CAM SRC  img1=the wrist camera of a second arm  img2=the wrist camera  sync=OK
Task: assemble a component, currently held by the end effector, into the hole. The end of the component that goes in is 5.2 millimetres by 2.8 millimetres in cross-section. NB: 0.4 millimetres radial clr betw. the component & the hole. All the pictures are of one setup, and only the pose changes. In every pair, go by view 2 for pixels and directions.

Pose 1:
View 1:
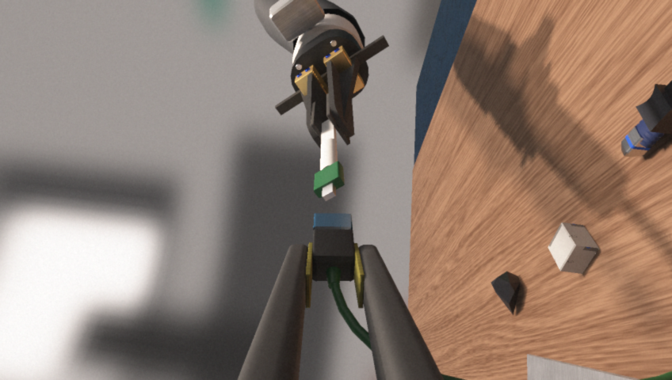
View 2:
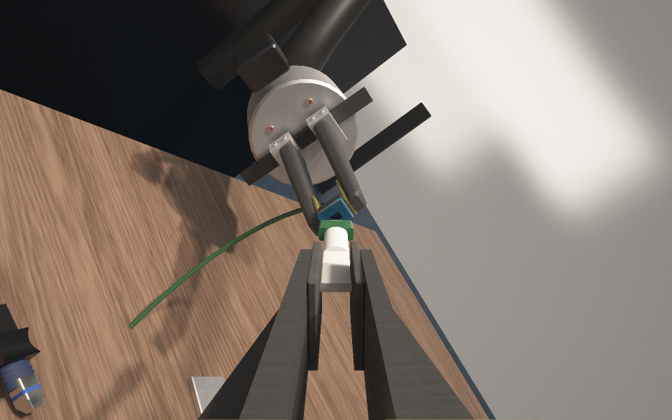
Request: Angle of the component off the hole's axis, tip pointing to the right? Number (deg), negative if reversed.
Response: -1
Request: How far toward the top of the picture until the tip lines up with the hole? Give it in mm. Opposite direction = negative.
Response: -1.4
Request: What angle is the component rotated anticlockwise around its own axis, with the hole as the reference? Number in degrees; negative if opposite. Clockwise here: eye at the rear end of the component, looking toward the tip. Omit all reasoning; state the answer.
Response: -34
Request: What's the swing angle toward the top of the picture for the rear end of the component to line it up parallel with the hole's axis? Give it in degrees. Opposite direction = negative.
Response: 1
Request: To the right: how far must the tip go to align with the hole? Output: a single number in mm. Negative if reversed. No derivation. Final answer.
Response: -0.5

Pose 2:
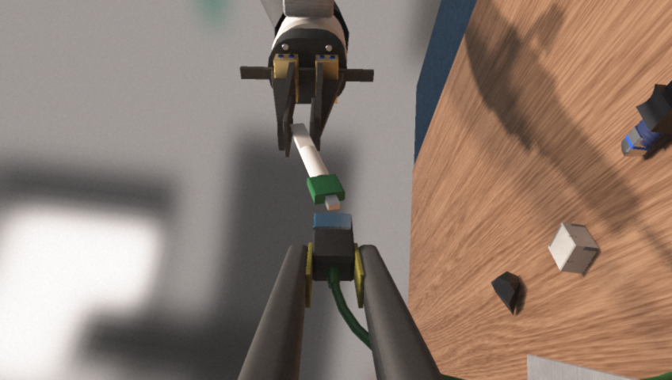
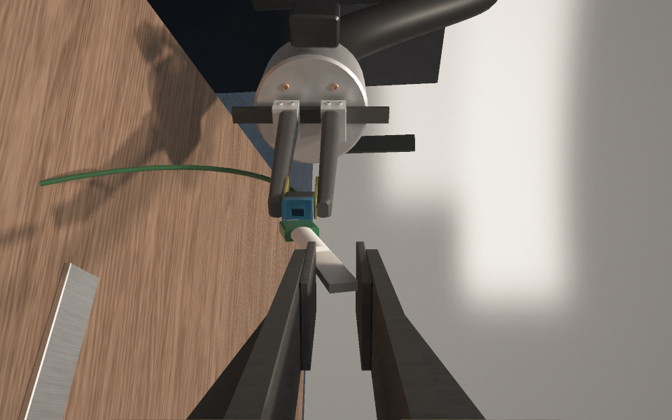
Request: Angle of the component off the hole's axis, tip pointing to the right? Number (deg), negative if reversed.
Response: -15
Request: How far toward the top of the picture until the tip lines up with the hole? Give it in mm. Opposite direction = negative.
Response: 1.3
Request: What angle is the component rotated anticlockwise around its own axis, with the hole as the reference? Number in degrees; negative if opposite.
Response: 0
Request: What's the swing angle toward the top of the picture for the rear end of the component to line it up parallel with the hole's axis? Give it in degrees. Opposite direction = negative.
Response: -1
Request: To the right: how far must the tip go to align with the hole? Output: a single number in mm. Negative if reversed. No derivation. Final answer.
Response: 0.9
